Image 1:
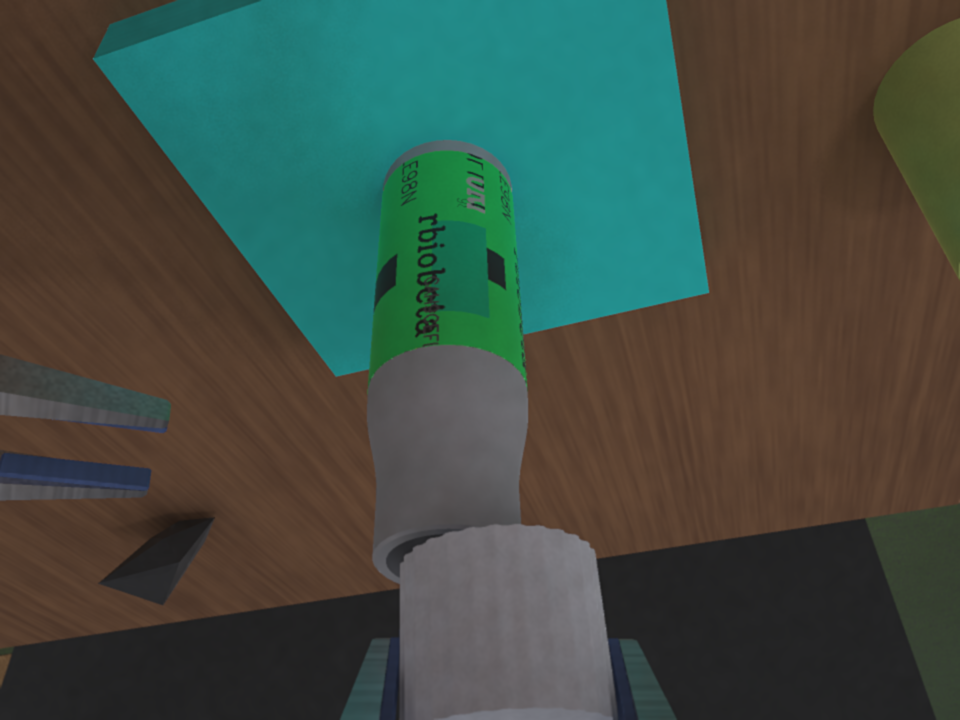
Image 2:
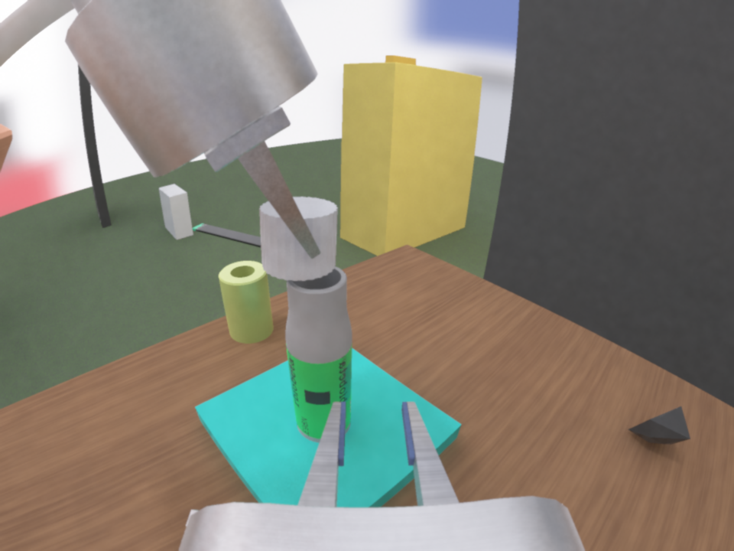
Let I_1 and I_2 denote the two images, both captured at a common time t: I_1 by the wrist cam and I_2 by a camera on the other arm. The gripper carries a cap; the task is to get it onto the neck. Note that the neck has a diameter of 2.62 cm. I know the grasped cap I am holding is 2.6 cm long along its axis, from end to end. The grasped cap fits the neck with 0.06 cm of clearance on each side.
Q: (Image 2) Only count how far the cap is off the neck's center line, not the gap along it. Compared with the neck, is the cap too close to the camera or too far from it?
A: Too far
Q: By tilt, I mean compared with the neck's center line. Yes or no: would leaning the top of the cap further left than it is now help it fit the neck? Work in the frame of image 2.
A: yes
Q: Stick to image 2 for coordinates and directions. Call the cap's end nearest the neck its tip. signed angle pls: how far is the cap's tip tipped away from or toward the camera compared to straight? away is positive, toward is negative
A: -2°
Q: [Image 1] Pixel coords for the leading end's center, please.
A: (498, 565)
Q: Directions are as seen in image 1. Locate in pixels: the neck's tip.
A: (448, 562)
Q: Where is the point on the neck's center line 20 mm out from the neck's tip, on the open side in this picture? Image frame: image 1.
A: (448, 680)
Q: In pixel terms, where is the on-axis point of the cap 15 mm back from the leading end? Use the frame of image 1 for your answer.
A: (504, 658)
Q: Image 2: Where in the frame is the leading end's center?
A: (298, 263)
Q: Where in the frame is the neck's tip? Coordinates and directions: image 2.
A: (316, 276)
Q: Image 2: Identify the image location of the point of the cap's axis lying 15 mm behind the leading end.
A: (298, 231)
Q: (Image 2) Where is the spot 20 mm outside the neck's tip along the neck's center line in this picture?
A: (315, 233)
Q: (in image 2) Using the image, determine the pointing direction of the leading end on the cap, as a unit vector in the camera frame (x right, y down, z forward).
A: [-0.06, 0.89, 0.46]
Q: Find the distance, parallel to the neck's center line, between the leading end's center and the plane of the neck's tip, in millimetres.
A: 3.2 mm
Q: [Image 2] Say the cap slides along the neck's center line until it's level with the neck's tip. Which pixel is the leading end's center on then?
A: (299, 270)
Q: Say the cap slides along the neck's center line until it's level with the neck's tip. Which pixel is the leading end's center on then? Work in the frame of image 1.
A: (497, 547)
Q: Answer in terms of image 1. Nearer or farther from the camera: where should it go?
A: farther
